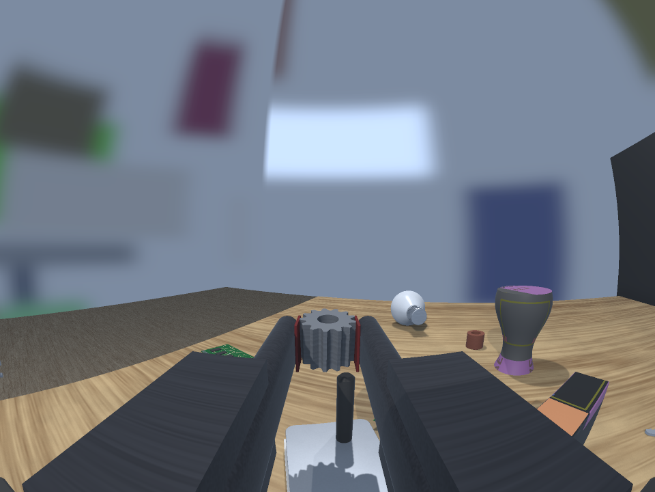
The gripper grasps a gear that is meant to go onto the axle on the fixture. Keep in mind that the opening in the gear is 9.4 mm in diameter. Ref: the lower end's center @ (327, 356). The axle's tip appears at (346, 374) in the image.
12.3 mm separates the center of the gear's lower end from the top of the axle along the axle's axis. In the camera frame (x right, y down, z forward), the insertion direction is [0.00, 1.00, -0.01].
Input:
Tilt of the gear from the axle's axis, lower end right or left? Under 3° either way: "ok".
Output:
ok
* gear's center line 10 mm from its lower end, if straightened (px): (327, 337)
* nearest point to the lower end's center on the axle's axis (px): (346, 352)
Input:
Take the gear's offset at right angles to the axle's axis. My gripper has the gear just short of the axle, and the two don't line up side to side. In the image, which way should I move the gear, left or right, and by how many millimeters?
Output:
Right, 9 mm
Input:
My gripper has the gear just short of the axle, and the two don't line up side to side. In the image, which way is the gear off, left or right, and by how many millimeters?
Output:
Left, 9 mm
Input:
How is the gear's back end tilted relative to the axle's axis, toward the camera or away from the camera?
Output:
toward
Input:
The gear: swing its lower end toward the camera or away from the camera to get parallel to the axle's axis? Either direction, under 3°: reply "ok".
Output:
toward
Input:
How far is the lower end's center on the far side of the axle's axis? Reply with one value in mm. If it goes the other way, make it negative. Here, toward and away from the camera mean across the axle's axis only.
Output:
-5
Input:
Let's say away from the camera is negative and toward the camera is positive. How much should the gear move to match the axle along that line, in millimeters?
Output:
-5 mm
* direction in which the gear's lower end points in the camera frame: [-0.01, 0.99, 0.15]
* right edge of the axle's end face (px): (351, 374)
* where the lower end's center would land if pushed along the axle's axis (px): (327, 379)
